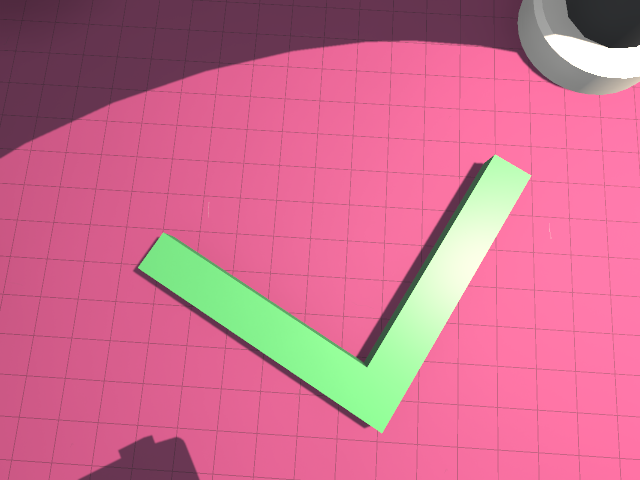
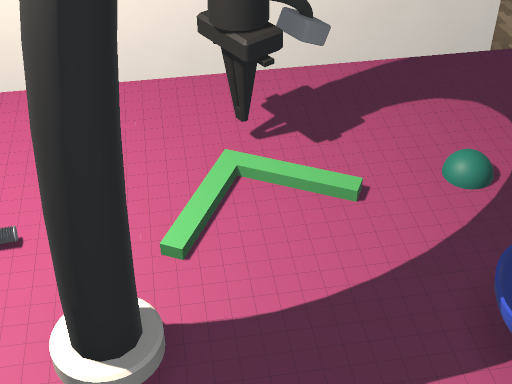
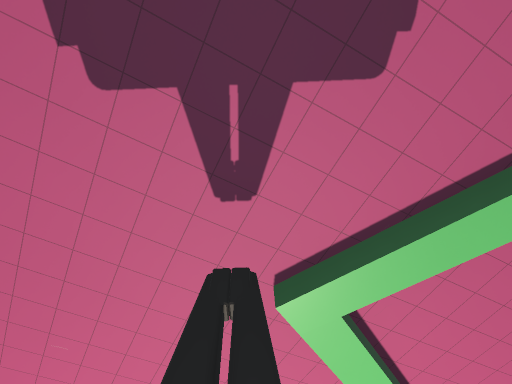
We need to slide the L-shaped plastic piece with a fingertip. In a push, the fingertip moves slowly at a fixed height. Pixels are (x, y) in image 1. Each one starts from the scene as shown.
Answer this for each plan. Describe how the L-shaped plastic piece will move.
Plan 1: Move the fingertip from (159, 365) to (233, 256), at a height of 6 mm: It slides, and turns clockwise by about 20° (seen from above).
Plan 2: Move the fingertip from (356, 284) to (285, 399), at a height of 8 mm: It slides along with almost no turn.
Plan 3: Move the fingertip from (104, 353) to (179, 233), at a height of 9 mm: It slides, and turns clockwise by about 15° (seen from above).
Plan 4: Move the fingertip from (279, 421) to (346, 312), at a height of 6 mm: It slides along with almost no turn.
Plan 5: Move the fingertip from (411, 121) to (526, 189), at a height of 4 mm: It slides, and turns clockwise by about 15° (seen from above).
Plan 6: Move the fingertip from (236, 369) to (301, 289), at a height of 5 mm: It slides, and turns clockwise by about 15° (seen from above).
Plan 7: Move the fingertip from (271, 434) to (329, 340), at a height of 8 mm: It slides along with almost no turn.
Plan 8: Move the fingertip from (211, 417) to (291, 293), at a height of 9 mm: It slides, and turns clockwise by about 15° (seen from above).
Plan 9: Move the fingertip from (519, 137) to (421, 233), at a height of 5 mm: It slides along with almost no turn.
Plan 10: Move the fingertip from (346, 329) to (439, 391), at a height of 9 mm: It slides, and turns counterclockwise by about 20° (seen from above).
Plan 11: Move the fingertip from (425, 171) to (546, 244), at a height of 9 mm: It slides, and turns clockwise by about 25° (seen from above).
